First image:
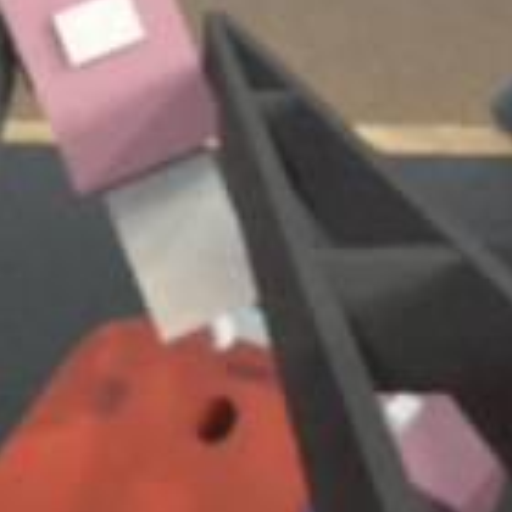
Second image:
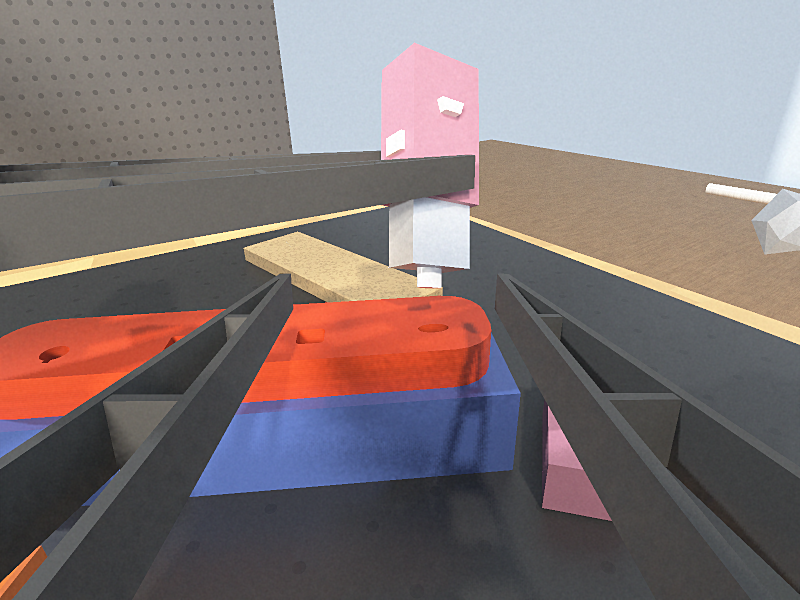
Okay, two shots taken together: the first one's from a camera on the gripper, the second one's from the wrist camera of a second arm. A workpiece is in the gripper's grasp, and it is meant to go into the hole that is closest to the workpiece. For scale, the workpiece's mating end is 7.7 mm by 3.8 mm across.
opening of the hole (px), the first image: x=216, y=419
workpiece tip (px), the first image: x=217, y=335
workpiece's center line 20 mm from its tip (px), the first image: x=150, y=169
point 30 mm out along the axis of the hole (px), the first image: x=250, y=190
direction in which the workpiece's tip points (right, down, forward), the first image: [0.37, 0.92, 0.09]
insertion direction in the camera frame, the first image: [-0.08, 0.93, 0.36]
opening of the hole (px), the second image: x=433, y=328
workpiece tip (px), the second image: x=429, y=287
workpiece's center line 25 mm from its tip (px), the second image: x=429, y=196
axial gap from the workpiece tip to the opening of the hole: 12 mm
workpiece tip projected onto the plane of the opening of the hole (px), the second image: x=429, y=326
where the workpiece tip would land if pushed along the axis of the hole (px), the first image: x=204, y=421

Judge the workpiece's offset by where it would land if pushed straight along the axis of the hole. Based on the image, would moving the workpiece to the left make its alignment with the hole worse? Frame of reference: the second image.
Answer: Yes

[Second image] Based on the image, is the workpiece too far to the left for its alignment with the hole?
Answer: Yes

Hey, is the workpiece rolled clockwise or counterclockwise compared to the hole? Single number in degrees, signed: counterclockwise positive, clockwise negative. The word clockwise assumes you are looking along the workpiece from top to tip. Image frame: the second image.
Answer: +29

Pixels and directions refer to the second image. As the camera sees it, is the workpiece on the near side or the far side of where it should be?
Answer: the far side

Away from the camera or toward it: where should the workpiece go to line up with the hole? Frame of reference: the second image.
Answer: Toward it

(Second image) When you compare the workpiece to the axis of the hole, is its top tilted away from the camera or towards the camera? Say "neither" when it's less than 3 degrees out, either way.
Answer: away

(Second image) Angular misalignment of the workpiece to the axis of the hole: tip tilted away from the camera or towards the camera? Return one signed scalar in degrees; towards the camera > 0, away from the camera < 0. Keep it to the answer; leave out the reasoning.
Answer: +31
